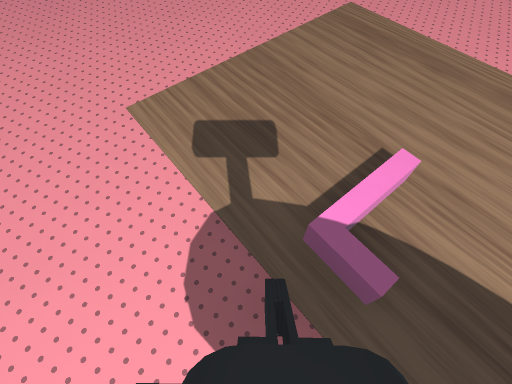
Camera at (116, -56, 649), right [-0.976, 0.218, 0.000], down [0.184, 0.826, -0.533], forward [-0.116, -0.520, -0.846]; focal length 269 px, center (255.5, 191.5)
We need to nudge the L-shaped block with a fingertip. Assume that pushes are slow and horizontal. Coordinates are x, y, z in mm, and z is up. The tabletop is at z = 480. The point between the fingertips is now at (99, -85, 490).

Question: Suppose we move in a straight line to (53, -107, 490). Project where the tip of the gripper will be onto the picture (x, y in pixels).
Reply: (336, 241)

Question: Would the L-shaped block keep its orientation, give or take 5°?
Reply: Yes.

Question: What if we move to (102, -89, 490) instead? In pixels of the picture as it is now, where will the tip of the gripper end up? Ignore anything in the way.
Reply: (267, 289)

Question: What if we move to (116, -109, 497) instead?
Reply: (236, 256)
